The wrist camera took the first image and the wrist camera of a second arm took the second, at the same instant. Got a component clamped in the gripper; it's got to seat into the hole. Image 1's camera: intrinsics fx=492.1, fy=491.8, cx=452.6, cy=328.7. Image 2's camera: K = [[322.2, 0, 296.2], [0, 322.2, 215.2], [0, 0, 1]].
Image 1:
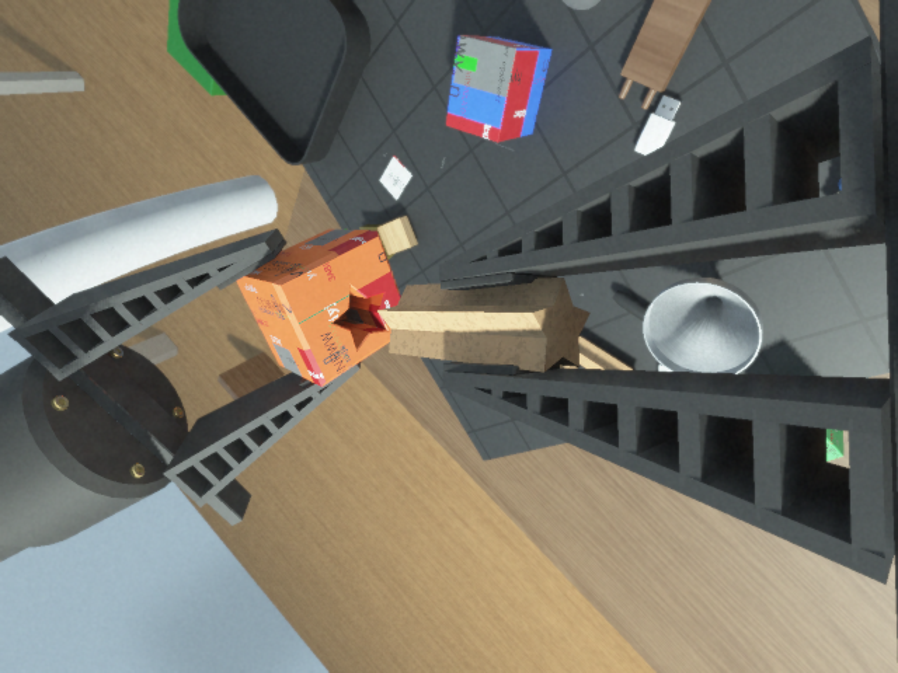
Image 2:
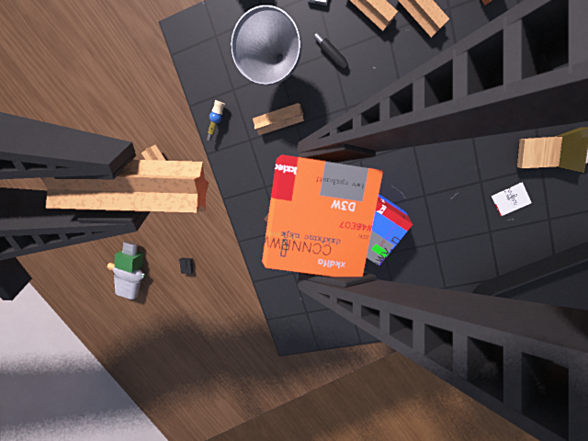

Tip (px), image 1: (406, 322)
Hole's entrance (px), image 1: (363, 316)
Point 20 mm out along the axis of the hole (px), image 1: (398, 326)
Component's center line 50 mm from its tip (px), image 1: (544, 327)
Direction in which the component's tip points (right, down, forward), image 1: [-0.67, -0.04, 0.74]
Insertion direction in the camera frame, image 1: [-0.67, -0.16, 0.72]
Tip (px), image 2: (201, 189)
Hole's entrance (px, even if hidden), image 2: (272, 191)
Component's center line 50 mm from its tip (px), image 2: (71, 185)
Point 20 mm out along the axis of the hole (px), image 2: (221, 183)
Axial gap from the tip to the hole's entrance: 27.0 mm
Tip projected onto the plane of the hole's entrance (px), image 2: (271, 199)
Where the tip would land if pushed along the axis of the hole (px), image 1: (357, 309)

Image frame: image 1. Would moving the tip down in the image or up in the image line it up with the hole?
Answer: Down

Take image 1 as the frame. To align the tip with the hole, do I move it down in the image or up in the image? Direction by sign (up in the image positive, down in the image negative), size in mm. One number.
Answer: -1.8

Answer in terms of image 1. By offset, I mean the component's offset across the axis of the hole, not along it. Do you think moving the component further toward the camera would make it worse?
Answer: Yes

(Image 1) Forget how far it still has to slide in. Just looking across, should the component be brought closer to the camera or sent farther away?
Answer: farther away

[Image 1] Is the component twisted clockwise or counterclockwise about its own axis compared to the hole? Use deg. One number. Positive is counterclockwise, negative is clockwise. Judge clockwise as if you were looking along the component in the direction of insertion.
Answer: -28.2

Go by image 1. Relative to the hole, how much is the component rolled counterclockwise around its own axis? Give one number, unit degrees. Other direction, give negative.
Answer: -28.2

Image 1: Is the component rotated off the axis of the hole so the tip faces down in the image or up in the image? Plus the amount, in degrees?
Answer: Down, 7.0°

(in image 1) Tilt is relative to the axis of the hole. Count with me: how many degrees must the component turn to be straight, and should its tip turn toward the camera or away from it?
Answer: 2.4 degrees, toward the camera.

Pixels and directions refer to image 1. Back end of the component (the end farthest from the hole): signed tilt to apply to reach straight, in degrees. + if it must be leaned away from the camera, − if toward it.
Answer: 2.4°

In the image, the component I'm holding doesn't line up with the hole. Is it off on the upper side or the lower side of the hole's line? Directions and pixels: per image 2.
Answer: lower

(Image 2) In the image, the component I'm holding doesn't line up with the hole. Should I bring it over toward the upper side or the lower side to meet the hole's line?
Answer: upper
